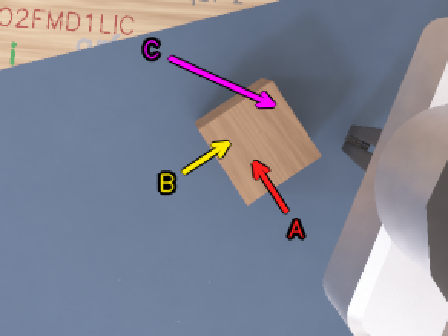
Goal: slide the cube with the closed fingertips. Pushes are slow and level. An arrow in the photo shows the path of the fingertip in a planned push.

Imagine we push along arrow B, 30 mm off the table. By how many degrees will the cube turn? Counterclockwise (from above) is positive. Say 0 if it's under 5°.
-14
